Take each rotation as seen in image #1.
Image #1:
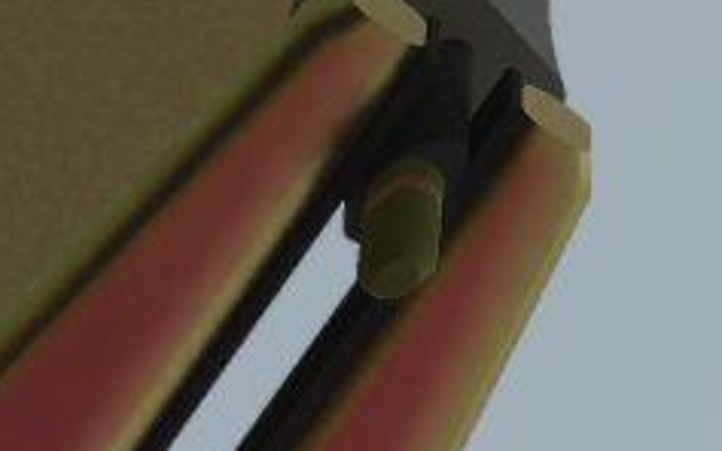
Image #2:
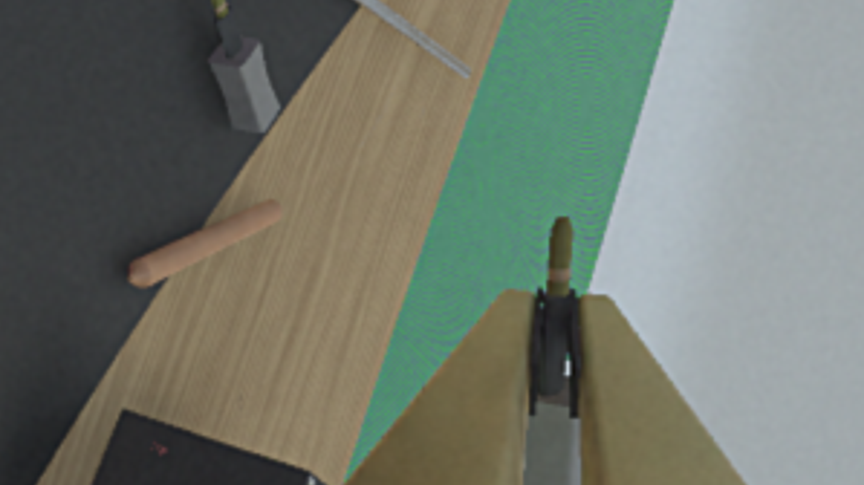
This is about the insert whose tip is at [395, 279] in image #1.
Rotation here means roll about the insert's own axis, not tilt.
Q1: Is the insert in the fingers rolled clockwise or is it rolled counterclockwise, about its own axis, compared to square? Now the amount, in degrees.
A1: 16 degrees clockwise
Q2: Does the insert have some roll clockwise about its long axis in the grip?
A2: Yes
